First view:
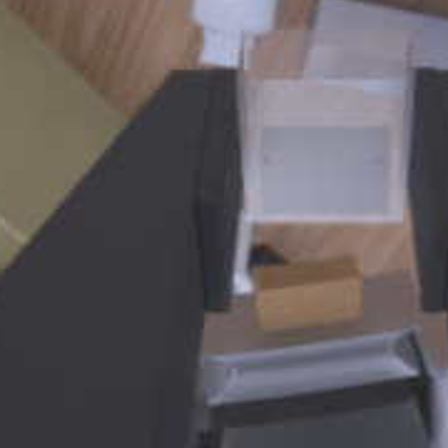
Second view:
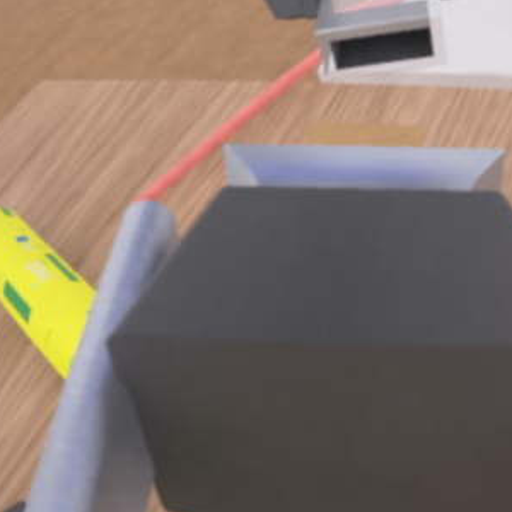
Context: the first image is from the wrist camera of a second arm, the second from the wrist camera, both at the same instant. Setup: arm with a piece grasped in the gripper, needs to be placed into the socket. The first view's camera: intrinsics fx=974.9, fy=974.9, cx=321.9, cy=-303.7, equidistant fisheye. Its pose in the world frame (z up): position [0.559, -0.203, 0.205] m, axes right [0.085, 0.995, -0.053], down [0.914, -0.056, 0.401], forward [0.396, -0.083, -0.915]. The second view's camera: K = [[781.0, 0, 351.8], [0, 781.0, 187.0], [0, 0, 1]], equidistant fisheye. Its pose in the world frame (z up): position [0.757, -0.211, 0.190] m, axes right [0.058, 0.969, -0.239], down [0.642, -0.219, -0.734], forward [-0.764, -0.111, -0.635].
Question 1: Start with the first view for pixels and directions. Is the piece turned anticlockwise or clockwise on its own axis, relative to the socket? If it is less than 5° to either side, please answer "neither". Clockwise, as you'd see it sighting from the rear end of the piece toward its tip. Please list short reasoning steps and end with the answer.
Across its tip, its midline runs from (257, 279) to (355, 266)
Matched to the socket, that would run from (256, 272) to (356, 272)
So it's rolled about 11° clockwise
Answer: Clockwise

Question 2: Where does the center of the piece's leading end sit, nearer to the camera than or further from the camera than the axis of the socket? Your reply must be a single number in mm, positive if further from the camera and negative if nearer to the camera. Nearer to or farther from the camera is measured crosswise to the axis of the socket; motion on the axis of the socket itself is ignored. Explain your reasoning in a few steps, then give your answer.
The first view: tip at (306, 273), socket at (325, 199)
The second view: tip at (365, 137), socket at (382, 48)
Let g be the gap along the axis, d the offset away from the first view's camera, and s the offset to the right in the first view
s ≈ -2.5 mm
In the first view it looks 10.6 mm out along the axis: 0.66 g - 0.75 d - 0.01 s = 10.6
In the second view it looks 11.4 mm out along the axis: 0.44 g + 0.88 d - 0.15 s = 11.4
Solving: g = 19.3 mm, d = 2.9 mm
Answer: 2.9

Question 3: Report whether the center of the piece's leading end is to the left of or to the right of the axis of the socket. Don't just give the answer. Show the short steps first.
Tip at (306, 273), socket at (325, 199)
Gap along the axis ≈ 19.2 mm
Pushed straight in, it lands at (305, 182)
Its miss has a component of 20.1 px to the left
Scale that way ≈ 8.16 px/mm
Offset = 20.1 / 8.16 = 2.5 mm
Answer: Left
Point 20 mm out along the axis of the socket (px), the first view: (324, 292)
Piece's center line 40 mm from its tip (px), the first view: (310, 408)
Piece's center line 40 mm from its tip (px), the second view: (356, 382)
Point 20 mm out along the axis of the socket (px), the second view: (381, 118)
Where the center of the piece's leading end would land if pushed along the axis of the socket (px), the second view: (369, 68)

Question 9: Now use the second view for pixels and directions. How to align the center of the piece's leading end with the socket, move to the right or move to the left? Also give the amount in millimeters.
Right, 1.9 mm
